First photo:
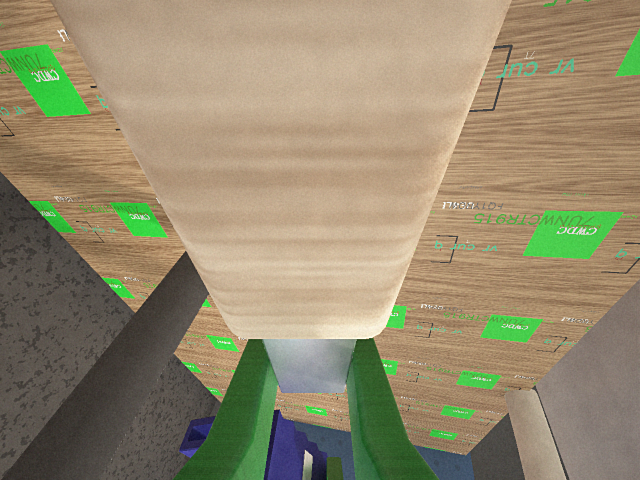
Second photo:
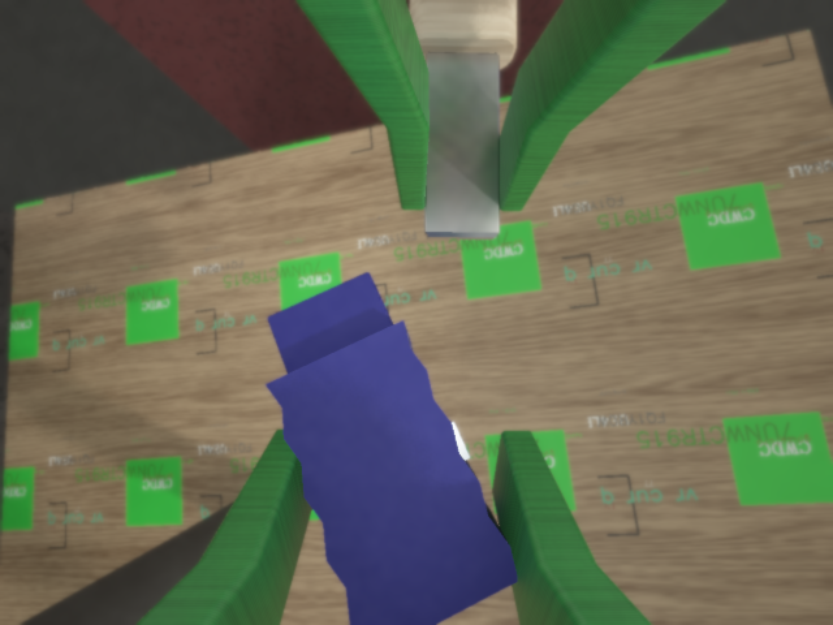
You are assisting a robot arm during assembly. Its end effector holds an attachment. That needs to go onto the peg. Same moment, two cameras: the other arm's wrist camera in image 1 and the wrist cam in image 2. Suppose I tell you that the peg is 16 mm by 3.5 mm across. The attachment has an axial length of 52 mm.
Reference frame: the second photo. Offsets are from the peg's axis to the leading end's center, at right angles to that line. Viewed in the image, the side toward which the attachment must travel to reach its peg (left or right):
Right
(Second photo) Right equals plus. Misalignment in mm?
-27.8 mm
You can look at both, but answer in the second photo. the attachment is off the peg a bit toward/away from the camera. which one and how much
toward, 6.2 mm
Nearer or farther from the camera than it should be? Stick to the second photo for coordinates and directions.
nearer
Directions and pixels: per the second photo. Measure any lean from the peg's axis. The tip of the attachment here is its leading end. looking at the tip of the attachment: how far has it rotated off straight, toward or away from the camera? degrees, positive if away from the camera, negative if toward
+15°
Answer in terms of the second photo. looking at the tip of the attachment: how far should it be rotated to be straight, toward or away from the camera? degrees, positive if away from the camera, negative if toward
-15°
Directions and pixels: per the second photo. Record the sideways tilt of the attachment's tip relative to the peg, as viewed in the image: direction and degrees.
Left, 25°
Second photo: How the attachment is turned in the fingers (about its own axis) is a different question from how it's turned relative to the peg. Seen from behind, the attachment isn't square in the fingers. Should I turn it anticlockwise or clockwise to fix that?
clockwise
